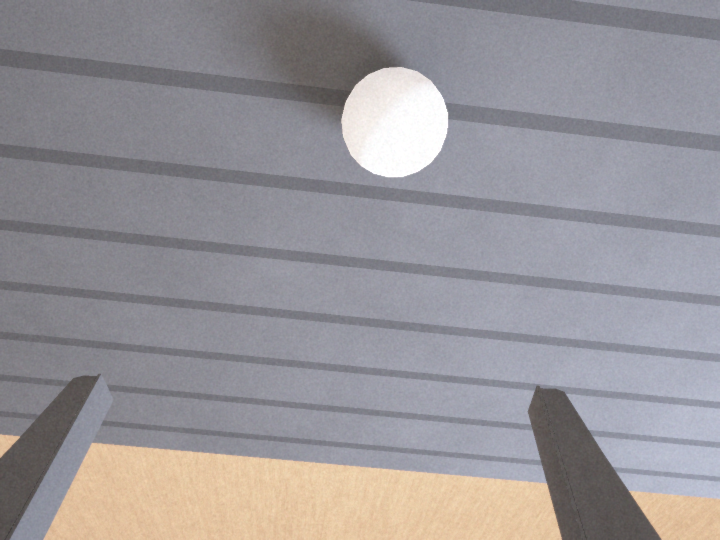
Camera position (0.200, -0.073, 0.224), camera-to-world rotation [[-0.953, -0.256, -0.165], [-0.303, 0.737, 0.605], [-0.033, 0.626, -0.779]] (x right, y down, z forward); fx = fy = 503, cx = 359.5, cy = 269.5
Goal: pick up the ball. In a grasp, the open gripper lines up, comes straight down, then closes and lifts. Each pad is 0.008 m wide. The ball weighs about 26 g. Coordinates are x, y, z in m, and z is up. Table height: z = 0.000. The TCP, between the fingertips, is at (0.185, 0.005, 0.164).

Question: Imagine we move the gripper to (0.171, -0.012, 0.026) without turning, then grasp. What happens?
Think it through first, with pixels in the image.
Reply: Open fingertips: (295, 84) and (503, 87)
Their height above the table: 0.026 m
Way in: clear.
The fingers overlap it by 0.014 m from their tips.
They meet a corner or a slope.
That's too steep for friction to hold.
Answer: It slips out as the fingers close.
